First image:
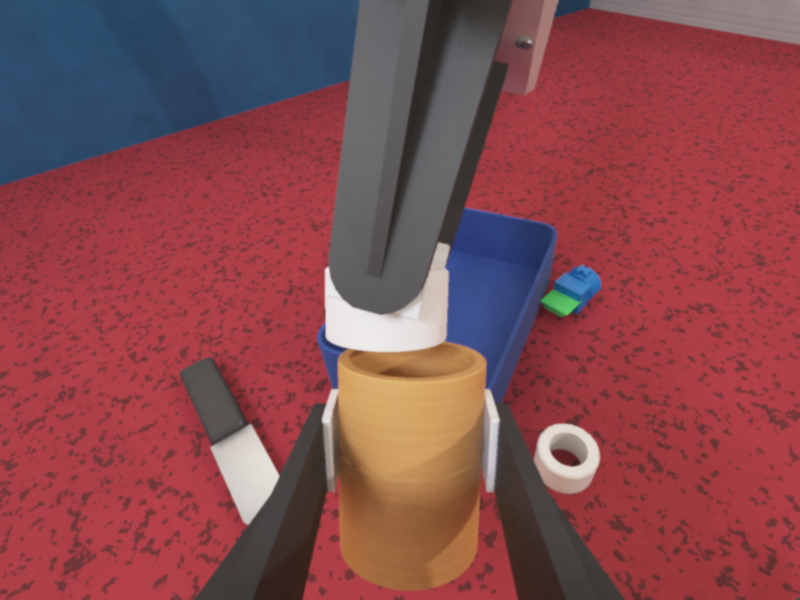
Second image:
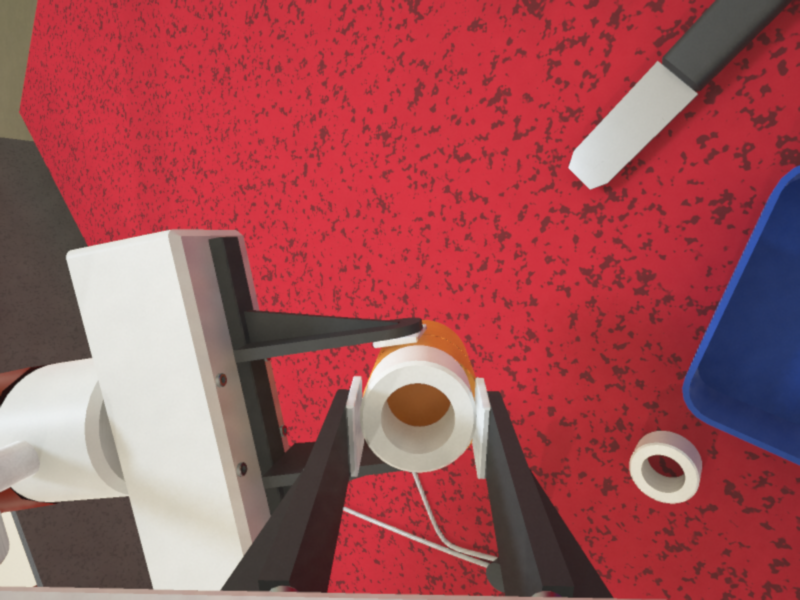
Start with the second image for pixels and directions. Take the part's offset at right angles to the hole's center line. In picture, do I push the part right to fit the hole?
Yes
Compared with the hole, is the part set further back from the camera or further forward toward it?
Further forward
